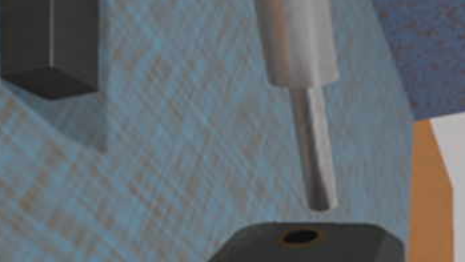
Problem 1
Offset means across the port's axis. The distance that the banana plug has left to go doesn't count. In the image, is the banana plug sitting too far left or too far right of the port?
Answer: Right
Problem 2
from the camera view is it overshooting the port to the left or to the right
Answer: to the right
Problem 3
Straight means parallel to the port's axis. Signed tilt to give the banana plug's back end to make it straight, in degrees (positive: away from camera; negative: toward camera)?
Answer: +5°
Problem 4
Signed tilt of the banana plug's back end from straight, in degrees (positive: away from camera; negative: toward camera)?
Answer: -5°
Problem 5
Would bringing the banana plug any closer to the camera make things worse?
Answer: No
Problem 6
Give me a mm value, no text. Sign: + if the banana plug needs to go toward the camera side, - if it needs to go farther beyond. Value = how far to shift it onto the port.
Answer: 8
